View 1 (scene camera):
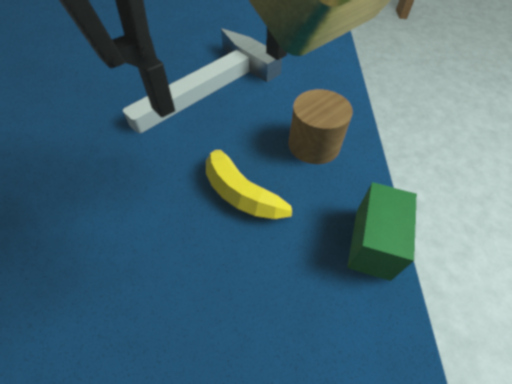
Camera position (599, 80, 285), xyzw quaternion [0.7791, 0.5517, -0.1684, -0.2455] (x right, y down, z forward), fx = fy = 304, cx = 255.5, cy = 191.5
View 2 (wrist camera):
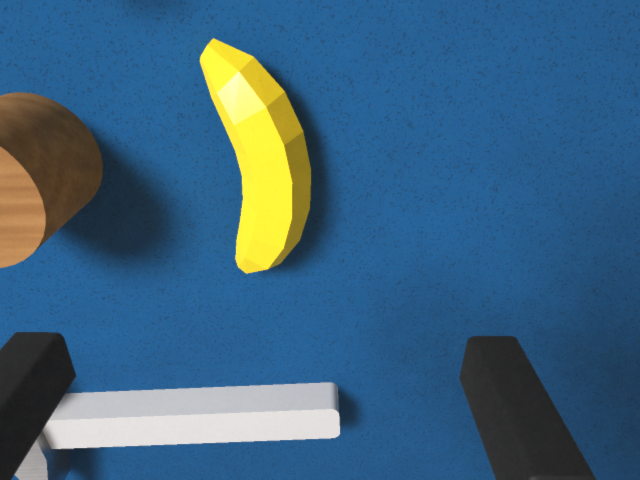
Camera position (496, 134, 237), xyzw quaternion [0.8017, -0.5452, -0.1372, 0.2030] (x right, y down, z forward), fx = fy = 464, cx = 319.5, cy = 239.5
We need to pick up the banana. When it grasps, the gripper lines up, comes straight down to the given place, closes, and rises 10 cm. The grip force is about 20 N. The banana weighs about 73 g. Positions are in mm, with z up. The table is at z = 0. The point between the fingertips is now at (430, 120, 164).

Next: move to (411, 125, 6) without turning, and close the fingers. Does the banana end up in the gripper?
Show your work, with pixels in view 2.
Open fingertips: (198, 168) and (353, 170)
Their height above the table: 6 mm
Way in: clear.
The fingers overlap it by 24 mm from their tips.
Width at the pads: 35 mm
Once gripped, the pads press on it about 5° from head-on.
Weight: about 73 g
Center of mass: (264, 173), 6 mm horizontally from the middle of where it's gripped
The pads can hold that.
Answer: Yes
